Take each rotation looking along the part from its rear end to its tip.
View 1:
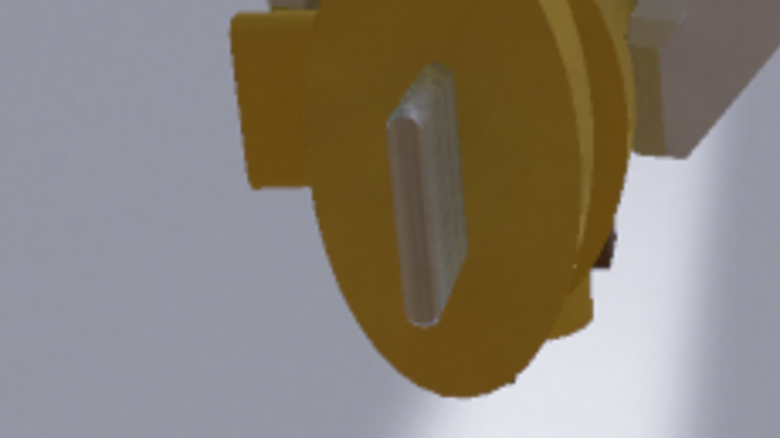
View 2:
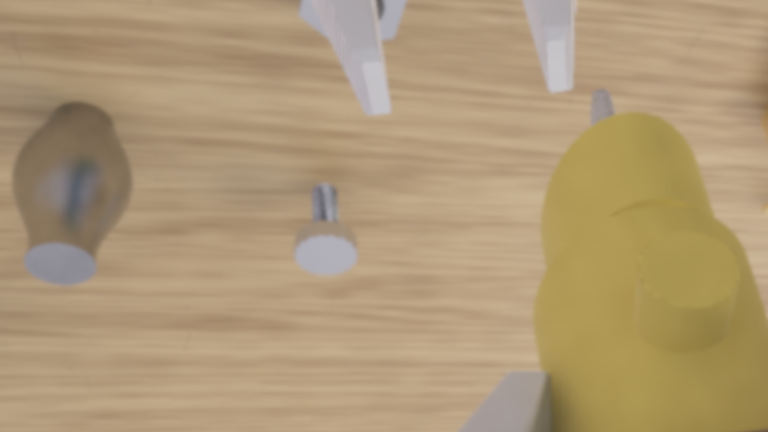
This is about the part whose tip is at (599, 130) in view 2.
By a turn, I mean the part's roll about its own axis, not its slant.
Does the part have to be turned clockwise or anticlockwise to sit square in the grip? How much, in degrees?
Anticlockwise, 6.2 deg
